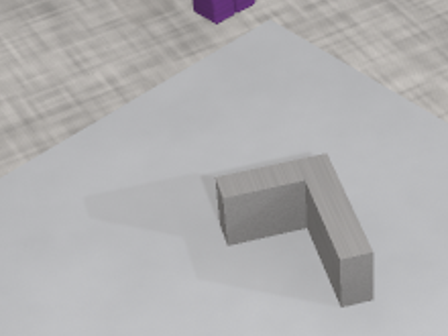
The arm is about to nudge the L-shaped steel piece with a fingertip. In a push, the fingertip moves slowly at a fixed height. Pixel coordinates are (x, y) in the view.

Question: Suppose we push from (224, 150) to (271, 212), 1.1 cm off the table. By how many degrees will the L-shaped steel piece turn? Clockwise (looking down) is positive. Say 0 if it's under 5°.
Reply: -17
